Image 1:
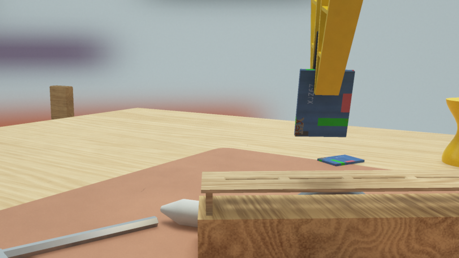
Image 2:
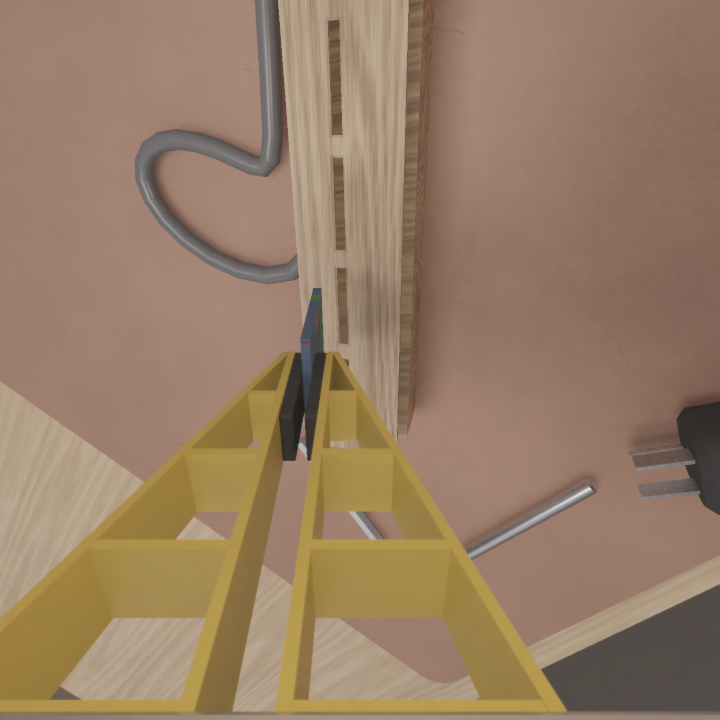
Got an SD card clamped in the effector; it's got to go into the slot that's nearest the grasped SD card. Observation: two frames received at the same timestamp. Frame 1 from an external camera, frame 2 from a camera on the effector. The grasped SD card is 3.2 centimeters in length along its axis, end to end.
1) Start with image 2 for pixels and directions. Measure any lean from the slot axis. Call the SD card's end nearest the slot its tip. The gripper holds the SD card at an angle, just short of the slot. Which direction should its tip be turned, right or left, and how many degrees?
Right, 14 degrees

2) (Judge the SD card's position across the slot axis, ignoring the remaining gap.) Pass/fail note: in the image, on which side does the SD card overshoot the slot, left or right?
Left

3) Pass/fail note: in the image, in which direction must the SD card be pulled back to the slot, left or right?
Right

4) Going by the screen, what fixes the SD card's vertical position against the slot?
Bring it lower

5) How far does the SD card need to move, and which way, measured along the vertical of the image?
1.4 mm toward the bottom
